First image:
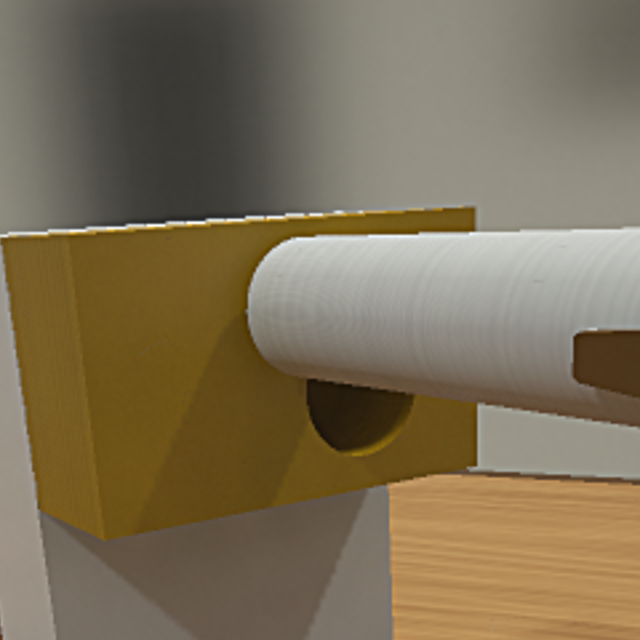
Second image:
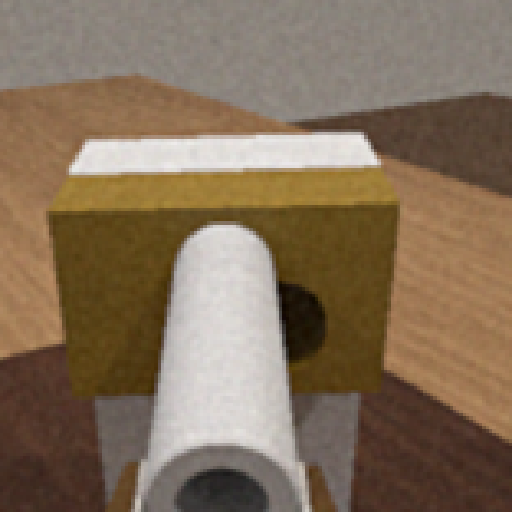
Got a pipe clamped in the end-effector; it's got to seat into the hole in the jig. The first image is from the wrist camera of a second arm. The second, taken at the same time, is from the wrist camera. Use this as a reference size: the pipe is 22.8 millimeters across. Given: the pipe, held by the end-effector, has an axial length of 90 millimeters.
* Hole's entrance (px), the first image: [362, 388]
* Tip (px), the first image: [305, 308]
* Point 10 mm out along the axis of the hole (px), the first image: [394, 393]
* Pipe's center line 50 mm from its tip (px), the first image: [497, 320]
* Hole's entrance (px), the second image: [277, 328]
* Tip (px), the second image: [224, 273]
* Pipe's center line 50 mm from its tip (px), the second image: [223, 374]
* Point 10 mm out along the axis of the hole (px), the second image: [280, 346]
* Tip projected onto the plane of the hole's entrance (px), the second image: [224, 268]
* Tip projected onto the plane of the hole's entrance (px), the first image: [296, 307]
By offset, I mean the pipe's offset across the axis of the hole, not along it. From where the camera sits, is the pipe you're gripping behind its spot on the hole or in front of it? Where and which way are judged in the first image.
In front
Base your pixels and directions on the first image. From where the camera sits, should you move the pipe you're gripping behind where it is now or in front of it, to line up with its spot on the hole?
Behind
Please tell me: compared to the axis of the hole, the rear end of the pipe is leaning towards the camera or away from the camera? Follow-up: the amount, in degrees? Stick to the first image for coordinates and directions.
0.0°
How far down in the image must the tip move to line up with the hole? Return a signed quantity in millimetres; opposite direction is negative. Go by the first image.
12.6
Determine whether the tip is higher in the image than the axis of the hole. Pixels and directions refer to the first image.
Yes
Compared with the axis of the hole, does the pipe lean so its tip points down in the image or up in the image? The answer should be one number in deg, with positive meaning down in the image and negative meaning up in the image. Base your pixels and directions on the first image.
0.0
